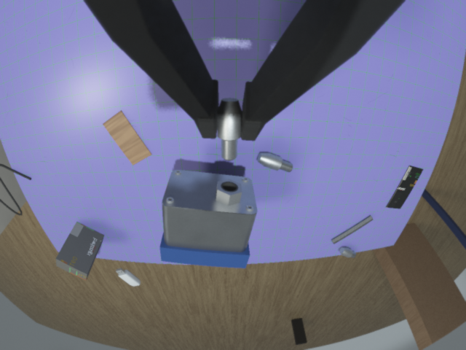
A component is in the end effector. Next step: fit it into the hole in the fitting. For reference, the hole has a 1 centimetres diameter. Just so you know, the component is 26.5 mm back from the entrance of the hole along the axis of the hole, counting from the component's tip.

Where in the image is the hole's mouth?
[229, 186]
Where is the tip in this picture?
[229, 158]
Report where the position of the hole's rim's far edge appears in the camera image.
[230, 182]
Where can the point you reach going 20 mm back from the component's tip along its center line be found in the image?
[229, 125]
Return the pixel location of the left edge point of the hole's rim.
[222, 185]
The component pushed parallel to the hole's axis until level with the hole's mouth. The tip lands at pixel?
[223, 194]
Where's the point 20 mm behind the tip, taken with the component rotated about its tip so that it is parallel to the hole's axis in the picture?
[234, 125]
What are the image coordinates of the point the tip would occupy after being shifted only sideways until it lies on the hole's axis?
[235, 151]
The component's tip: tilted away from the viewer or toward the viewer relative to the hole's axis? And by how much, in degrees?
0.5° toward
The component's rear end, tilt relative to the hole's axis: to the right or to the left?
left
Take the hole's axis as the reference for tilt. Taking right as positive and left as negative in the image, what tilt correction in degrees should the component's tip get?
-7.8°
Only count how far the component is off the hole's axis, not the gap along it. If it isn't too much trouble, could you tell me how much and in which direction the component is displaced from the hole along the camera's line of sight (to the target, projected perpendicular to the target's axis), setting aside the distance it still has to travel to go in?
9.5 mm toward the camera
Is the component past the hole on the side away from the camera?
No
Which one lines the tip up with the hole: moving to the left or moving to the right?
right
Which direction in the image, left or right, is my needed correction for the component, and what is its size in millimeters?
Right, 3.2 mm
